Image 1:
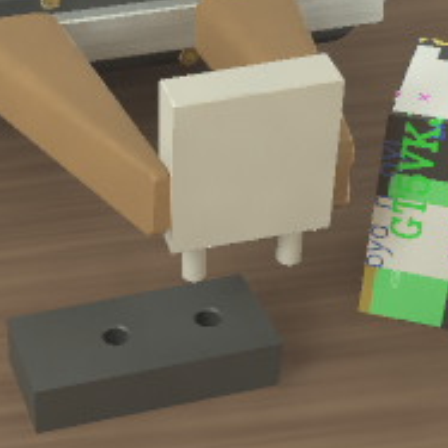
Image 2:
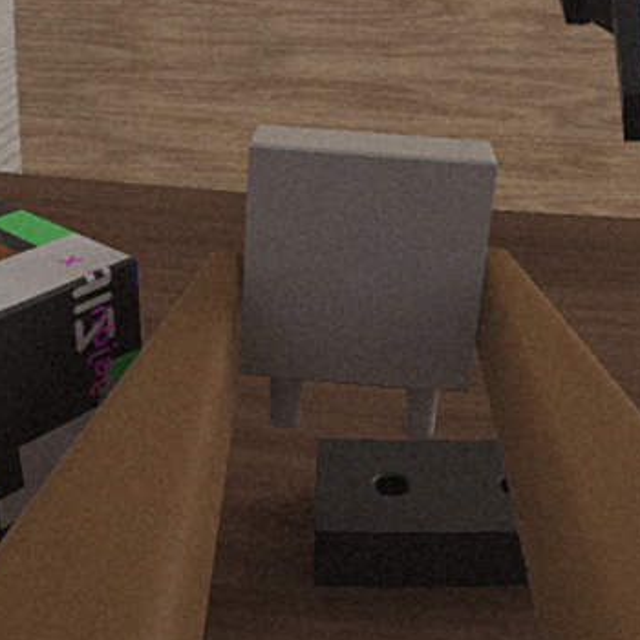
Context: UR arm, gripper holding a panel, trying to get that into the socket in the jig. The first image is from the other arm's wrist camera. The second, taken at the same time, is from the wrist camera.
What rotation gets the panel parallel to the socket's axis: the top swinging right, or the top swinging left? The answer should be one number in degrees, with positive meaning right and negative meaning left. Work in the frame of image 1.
1
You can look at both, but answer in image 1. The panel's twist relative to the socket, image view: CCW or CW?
CW
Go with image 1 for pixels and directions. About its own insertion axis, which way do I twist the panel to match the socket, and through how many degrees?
Counterclockwise, through 3 degrees.
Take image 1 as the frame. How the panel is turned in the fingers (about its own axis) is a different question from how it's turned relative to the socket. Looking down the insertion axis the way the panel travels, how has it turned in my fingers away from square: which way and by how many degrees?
Clockwise, 3 degrees
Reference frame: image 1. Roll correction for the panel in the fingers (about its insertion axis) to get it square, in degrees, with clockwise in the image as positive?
-3°
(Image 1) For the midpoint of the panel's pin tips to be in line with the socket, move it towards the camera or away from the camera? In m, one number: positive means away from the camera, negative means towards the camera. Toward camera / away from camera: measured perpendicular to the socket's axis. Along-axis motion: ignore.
-0.007
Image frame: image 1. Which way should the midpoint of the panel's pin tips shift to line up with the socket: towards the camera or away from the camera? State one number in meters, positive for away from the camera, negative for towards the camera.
-0.007
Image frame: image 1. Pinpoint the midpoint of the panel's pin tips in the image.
(241, 268)
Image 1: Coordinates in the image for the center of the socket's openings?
(162, 326)
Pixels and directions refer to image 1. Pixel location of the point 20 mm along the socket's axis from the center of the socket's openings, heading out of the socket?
(164, 247)
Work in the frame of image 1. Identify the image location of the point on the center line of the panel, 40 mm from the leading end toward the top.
(250, 96)
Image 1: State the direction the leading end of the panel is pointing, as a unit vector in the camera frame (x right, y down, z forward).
[0.08, 0.73, 0.67]
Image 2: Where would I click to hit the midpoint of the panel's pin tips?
(350, 428)
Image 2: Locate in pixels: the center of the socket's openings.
(454, 483)
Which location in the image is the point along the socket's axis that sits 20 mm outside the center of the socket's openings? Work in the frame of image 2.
(467, 374)
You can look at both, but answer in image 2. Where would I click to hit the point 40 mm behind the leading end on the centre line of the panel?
(371, 170)
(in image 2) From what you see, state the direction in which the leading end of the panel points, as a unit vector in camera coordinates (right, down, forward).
[-0.06, 0.96, 0.26]
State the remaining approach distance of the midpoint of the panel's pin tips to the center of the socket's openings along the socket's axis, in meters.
0.011 m
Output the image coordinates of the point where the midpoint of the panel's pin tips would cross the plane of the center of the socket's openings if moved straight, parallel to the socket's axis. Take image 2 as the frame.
(347, 485)
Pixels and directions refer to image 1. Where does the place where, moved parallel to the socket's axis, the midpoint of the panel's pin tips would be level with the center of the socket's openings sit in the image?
(238, 309)
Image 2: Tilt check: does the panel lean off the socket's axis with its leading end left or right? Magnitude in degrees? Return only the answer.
left, 1°
